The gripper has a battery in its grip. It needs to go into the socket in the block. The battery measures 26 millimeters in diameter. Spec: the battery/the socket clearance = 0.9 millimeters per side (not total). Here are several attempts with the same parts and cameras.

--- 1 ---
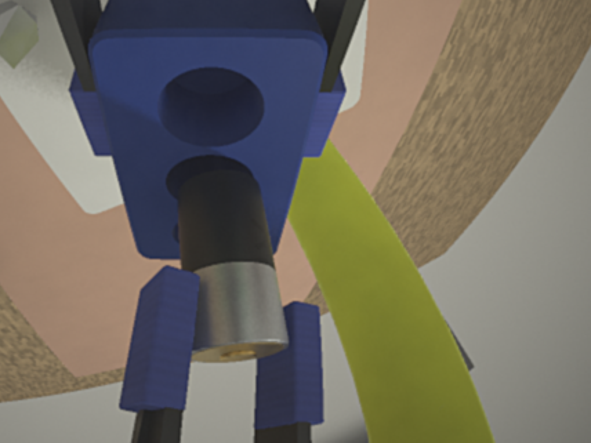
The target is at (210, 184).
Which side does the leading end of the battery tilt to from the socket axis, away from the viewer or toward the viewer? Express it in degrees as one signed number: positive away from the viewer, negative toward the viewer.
-3
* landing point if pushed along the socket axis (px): (218, 186)

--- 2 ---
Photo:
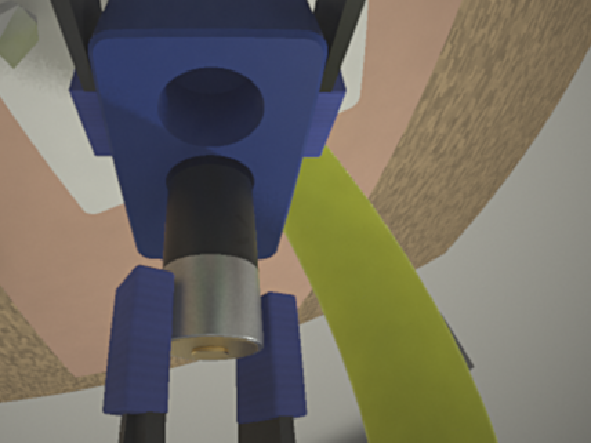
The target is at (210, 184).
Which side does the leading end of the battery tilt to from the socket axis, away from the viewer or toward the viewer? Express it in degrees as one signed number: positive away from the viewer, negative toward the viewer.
0
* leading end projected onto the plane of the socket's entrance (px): (210, 184)

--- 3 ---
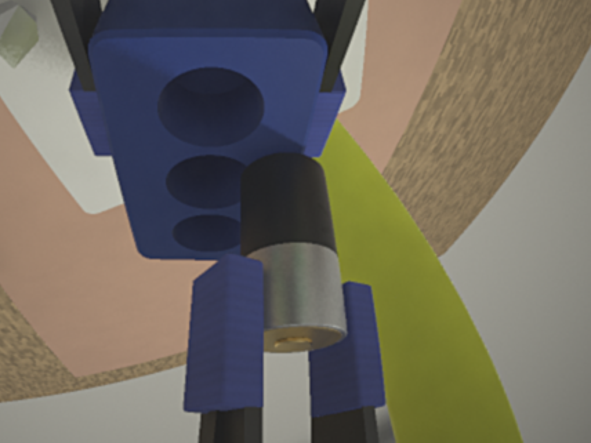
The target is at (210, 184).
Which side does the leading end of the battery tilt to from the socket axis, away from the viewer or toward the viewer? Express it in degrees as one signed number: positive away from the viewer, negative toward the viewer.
0
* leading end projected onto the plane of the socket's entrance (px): (281, 174)

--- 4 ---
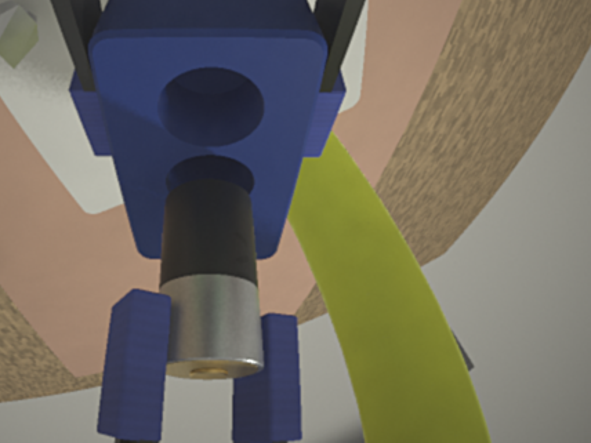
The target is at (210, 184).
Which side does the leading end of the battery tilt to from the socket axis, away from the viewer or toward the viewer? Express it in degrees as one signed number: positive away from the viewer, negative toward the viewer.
0
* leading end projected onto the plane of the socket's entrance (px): (208, 183)

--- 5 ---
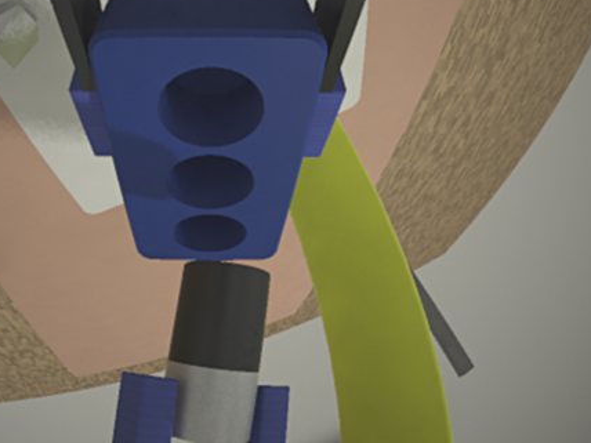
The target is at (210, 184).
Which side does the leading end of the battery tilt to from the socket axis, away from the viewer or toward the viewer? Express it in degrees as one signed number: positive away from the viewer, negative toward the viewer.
-14
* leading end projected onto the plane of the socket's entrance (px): (225, 202)

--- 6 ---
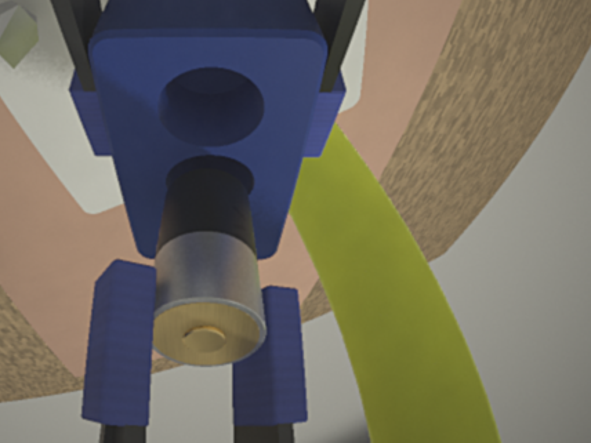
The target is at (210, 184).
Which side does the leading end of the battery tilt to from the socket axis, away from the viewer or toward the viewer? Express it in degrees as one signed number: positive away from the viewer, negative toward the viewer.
20
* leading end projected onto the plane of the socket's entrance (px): (207, 187)
